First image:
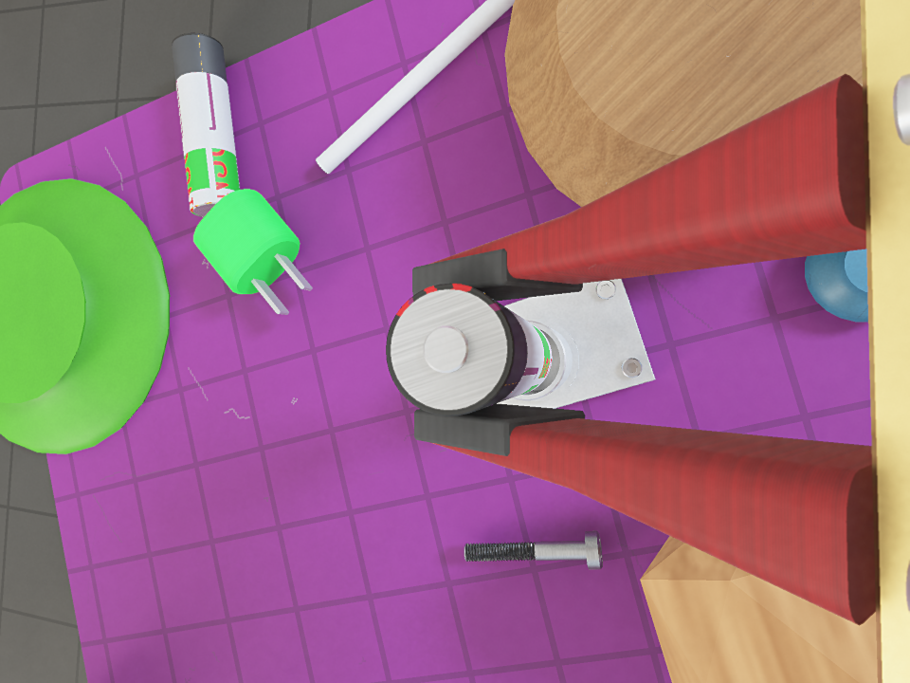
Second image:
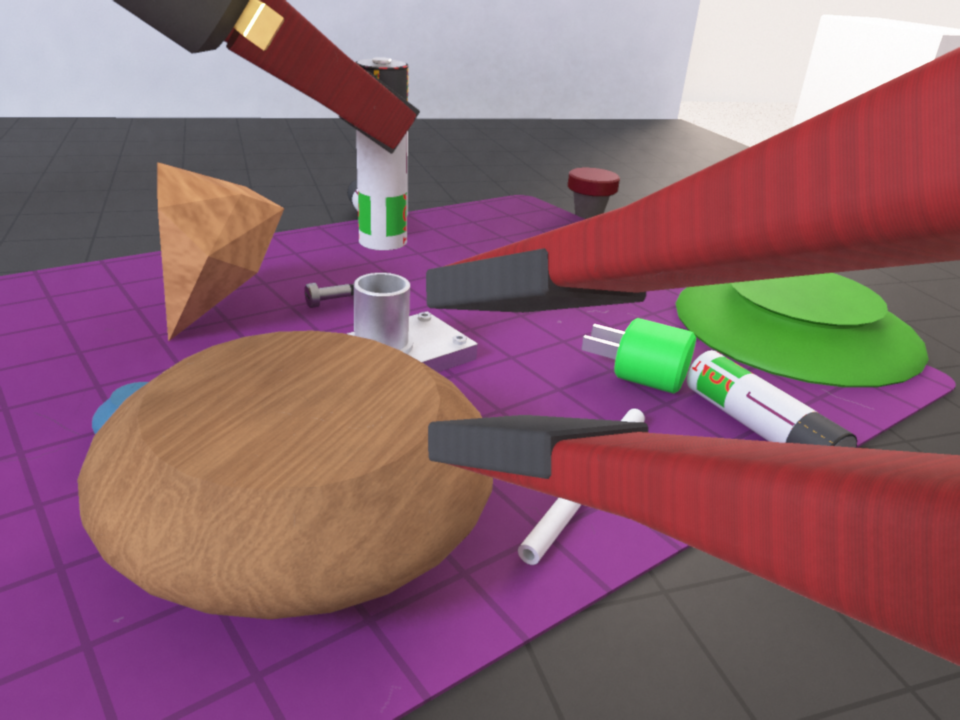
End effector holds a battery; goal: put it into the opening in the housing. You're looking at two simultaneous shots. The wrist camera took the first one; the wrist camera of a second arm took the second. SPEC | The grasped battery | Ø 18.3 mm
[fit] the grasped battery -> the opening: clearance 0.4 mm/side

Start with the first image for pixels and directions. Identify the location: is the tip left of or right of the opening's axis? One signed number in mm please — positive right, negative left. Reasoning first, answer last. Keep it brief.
Tip at (514, 357), opening at (525, 360)
Gap along the axis ≈ 17.7 mm
Pushed straight in, it lands at (524, 357)
Its miss has a component of 0.2 px left
Scale that way ≈ 3.62 px/mm
Offset = 0.2 / 3.62 = 0.1 mm
Answer: -0.1

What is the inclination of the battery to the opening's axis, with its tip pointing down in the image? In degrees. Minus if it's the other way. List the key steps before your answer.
Tip at (514, 357)
50 mm back along its center line: (470, 352)
If it were straight, that would be at (464, 356)
The difference has a component of 4.3 px up in the image
At about 6.17 px/mm, that's 4.3 / 6.17 = 0.7 mm
Its back end leans asin(0.7 / 50) = 1° that way, so its tip points down in the image
Answer: 1

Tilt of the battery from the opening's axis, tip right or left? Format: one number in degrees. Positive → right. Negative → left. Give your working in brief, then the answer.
Tip at (514, 357)
50 mm back along its center line: (470, 352)
If it were straight, that would be at (464, 356)
The difference has a component of 6.4 px right
At about 5.98 px/mm, that's 6.4 / 5.98 = 1.1 mm
Its back end leans asin(1.1 / 50) = 1° that way, so its tip points left
Answer: -1
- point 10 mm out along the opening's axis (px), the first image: (519, 360)
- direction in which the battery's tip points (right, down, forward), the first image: [0.25, 0.04, 0.97]
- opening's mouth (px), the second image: (382, 283)
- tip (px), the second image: (383, 241)
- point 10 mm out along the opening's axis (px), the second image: (382, 259)
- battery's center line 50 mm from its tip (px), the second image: (382, 108)
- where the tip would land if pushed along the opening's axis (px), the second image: (382, 284)
